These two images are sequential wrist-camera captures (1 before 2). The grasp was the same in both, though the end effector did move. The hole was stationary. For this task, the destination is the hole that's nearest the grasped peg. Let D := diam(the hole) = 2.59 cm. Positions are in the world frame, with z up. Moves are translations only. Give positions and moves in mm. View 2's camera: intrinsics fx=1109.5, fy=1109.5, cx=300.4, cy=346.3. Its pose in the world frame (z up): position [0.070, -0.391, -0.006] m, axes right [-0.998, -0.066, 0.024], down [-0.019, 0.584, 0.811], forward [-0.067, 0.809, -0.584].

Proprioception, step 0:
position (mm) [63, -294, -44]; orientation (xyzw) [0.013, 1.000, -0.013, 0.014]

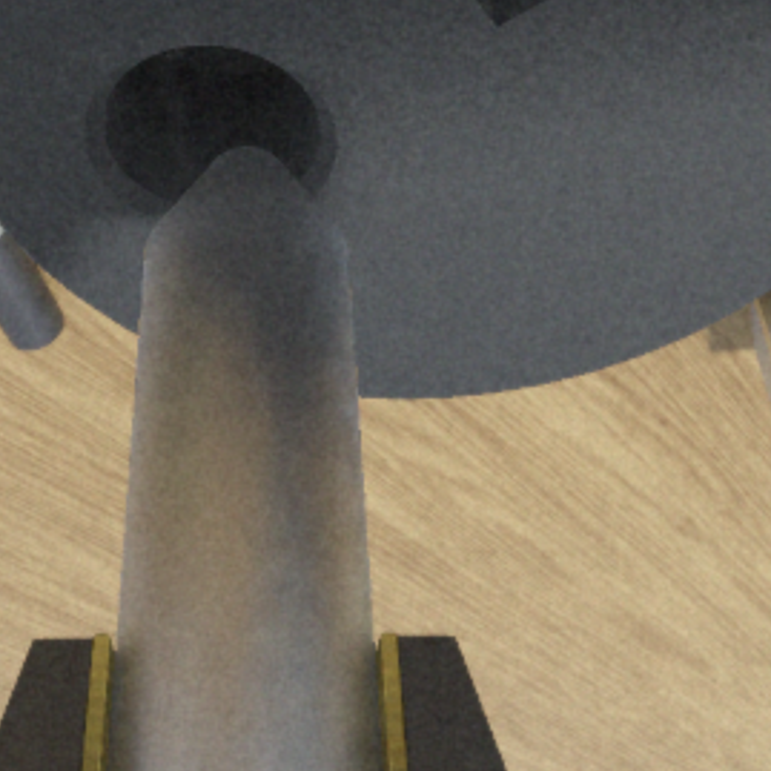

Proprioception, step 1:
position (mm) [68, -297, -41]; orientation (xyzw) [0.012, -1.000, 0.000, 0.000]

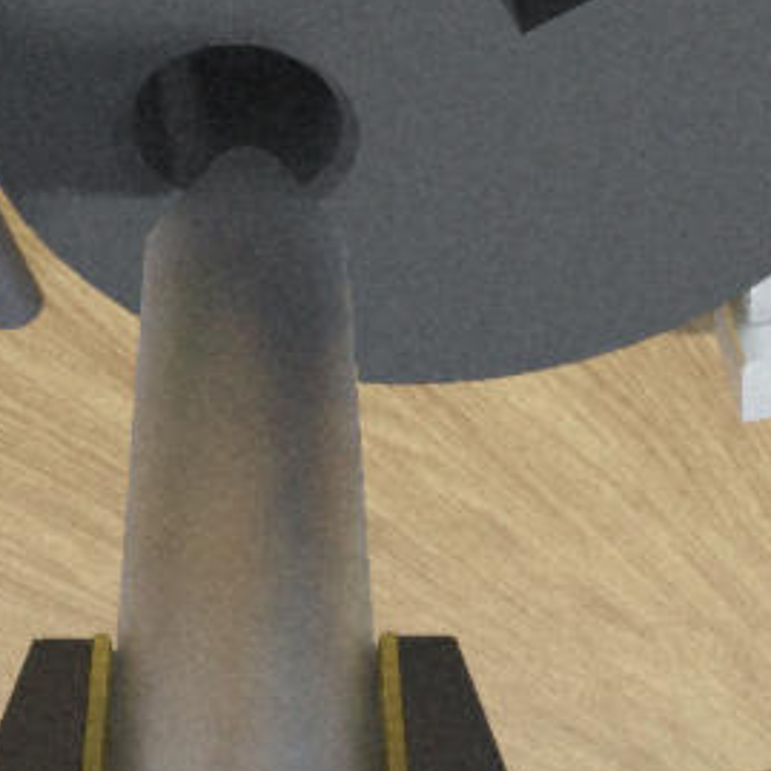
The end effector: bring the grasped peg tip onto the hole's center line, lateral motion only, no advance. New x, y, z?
[69, -297, -41]
